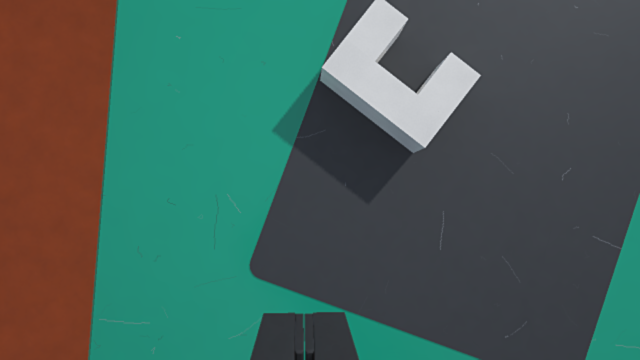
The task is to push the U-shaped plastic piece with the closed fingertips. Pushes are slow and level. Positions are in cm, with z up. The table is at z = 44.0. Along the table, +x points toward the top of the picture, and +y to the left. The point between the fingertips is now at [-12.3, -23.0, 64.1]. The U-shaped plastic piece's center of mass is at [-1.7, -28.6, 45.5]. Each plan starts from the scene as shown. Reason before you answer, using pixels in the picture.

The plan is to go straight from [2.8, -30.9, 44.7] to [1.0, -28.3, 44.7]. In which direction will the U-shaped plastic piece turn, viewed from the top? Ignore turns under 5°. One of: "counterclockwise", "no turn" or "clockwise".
Center of mass: [393, 82]
Path: [426, 17] to [385, 44]
Looking along the push, its line passes 2.4 cm right of the center of mass.
Pushing on the right turns it counterclockwise.
Answer: counterclockwise

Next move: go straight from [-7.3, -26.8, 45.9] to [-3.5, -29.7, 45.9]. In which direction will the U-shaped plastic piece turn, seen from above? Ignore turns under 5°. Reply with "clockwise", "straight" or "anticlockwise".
Center of mass: [393, 82]
Path: [366, 172] to [412, 111]
Looking along the push, its line passes 2.0 cm right of the center of mass.
Pushing on the right turns it counterclockwise.
Answer: anticlockwise

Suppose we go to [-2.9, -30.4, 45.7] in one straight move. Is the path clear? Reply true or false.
Path of the gripper's tip: [304, 341] to [423, 101]
Height above the table: 20.1 cm to 1.7 cm
After 20.2 cm, a finger hits the U-shaped plastic piece at [434, 121].
Answer: false

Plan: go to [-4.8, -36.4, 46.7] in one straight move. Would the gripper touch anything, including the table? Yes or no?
Path of the gripper's tip: [304, 341] to [526, 129]
Height above the table: 20.1 cm to 2.7 cm
Nothing is in the way.
Answer: No

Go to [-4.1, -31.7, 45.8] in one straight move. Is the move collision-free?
Path of the gripper's tip: [304, 341] to [444, 120]
Height above the table: 20.1 cm to 1.8 cm
After 20.2 cm, a finger hits the U-shaped plastic piece at [431, 138].
Answer: No.

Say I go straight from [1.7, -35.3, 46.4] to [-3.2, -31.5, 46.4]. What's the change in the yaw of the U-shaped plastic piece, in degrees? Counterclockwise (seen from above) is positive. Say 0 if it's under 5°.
Center of mass: [393, 82]
Path: [503, 26] to [443, 104]
Looking along the push, its line passes 3.2 cm left of the center of mass.
Pushing on the left turns it clockwise.
Answer: -33
